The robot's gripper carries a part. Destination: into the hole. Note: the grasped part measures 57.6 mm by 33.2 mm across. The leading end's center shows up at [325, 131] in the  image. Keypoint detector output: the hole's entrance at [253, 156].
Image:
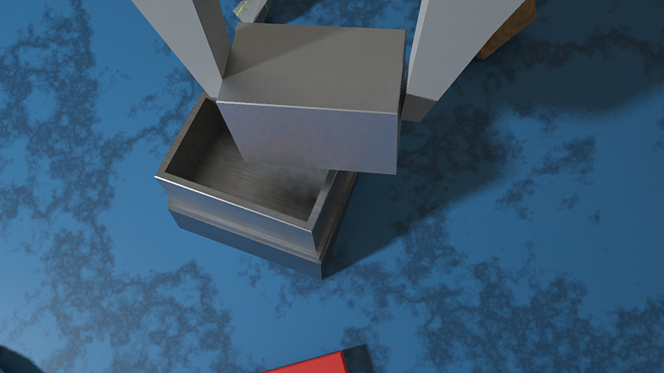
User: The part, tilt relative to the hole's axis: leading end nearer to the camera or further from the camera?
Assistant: Nearer
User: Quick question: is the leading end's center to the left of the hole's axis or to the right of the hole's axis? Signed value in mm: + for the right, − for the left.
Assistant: 30
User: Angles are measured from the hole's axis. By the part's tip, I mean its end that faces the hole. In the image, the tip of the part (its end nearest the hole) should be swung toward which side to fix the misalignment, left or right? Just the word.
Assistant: left
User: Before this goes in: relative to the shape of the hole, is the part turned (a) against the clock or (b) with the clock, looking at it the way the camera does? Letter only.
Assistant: a
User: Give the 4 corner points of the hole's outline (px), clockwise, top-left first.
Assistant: [205, 97], [341, 141], [307, 222], [164, 172]
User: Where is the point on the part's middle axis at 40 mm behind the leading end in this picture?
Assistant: [313, 66]
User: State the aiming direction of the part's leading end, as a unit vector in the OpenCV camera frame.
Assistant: [0.09, 0.44, 0.89]
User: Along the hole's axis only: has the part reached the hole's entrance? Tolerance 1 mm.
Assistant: No
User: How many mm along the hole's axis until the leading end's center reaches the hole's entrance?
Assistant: 9 mm
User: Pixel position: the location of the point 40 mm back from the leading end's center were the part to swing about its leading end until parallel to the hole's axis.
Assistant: [319, 69]
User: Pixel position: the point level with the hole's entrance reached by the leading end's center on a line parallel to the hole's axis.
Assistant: [326, 142]
